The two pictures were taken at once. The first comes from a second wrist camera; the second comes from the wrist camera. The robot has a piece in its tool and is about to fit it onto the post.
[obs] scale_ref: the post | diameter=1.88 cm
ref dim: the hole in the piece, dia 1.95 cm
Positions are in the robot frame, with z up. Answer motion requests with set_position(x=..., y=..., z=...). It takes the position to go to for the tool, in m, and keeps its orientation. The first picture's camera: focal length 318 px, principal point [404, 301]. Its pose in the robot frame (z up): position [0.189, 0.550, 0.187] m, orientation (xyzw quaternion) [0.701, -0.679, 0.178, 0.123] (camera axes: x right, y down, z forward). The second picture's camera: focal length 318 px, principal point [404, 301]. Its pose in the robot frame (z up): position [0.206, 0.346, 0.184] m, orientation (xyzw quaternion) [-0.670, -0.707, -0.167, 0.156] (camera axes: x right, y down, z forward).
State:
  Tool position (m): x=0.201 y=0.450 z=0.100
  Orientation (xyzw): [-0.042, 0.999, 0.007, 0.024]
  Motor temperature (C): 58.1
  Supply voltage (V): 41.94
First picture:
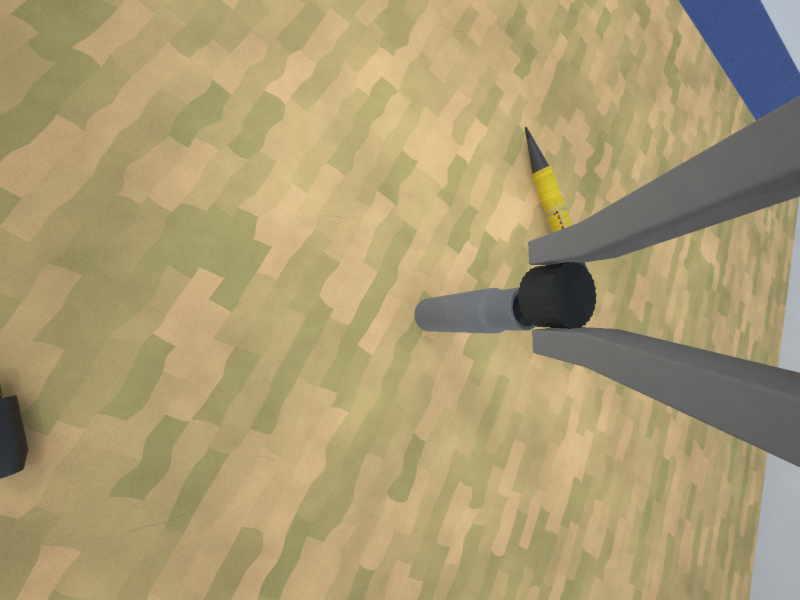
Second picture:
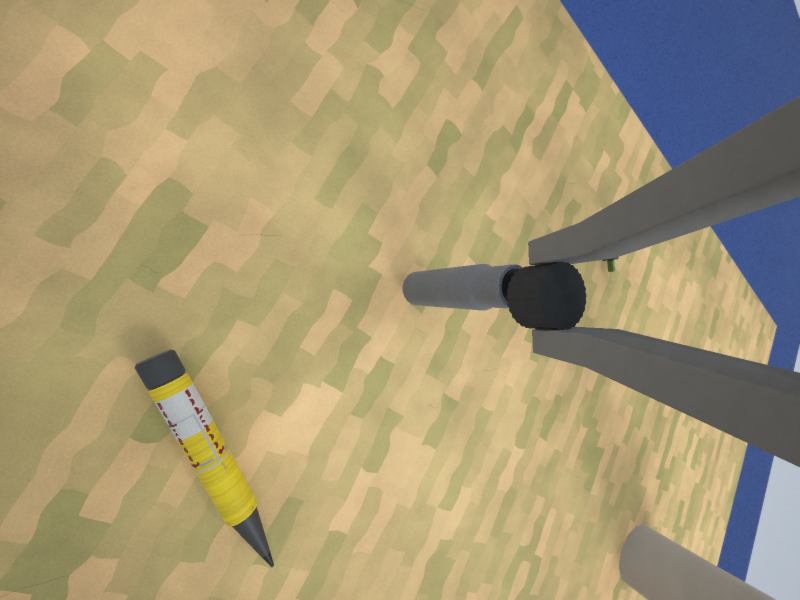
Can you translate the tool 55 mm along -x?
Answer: set_position(x=0.146, y=0.450, z=0.100)
